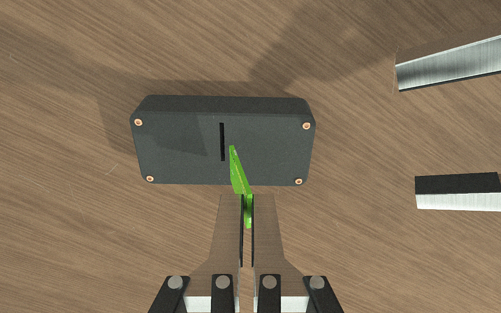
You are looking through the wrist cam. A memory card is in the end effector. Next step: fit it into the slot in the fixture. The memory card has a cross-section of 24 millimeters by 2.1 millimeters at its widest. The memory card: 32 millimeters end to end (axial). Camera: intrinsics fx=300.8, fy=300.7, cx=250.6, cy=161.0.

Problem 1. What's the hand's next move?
Tilt the memory card's tail end 17.8° left and 7.6° to the near side, pivoting on its leading end. Move the memory card 0.0063 m left and 0.0015 m to the near side. Then slide it straight in.

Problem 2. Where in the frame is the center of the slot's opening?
(222, 142)

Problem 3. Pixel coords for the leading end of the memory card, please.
(231, 163)

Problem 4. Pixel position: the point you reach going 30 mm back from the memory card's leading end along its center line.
(248, 209)

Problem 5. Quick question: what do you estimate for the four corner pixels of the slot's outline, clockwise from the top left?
(219, 122), (223, 122), (225, 161), (220, 161)

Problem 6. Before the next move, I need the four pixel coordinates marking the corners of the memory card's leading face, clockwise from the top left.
(229, 145), (233, 144), (234, 178), (230, 179)

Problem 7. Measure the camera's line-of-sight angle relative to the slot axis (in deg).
30.7°

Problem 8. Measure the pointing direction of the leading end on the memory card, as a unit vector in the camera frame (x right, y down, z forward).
[-0.28, -0.67, 0.69]

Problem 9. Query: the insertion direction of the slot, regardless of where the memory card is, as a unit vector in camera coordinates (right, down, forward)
[0.00, -0.56, 0.83]

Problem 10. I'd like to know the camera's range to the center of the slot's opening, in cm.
16.5 cm

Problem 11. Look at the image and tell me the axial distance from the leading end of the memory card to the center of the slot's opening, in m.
0.0162 m

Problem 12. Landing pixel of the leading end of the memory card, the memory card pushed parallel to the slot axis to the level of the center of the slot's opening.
(233, 146)
